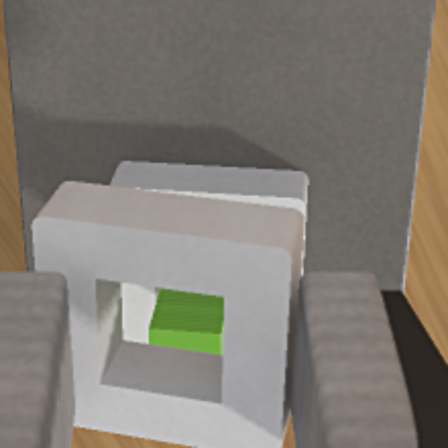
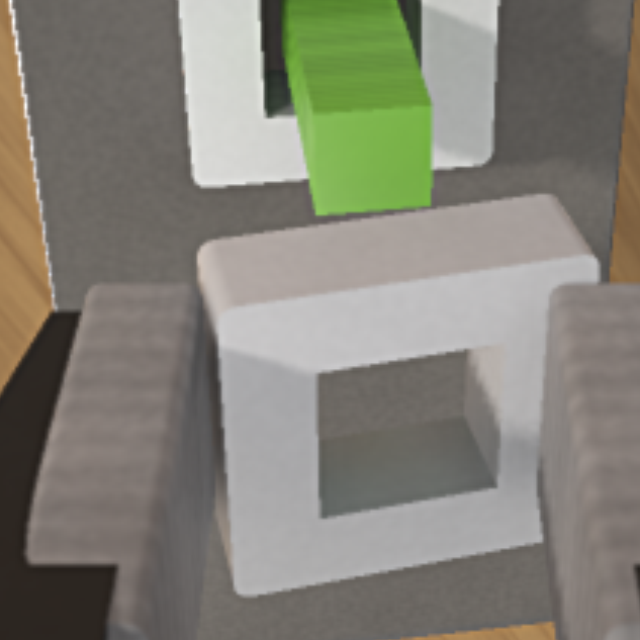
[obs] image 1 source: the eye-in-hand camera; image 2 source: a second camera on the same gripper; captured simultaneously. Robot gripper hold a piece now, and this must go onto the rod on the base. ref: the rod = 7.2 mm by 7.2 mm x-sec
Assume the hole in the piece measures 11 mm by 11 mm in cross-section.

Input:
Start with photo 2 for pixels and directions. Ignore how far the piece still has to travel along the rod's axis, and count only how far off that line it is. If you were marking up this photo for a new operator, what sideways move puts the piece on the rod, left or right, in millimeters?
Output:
Right, 2.5 mm

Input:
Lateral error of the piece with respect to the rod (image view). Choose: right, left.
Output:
Left

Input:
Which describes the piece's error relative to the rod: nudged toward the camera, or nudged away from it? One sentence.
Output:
It's nudged away from the camera.

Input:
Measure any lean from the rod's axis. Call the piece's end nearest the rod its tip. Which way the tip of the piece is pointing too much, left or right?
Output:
It points too much to the left.

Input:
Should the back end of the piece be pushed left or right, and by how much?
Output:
Left, 6°

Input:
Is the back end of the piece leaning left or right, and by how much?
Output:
Right, 6°
